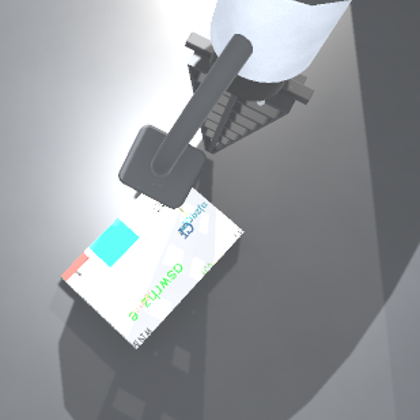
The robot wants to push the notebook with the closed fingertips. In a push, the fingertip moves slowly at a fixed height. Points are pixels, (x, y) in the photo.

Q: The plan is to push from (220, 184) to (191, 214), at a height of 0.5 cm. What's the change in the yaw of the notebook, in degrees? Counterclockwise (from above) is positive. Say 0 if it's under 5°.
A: 0
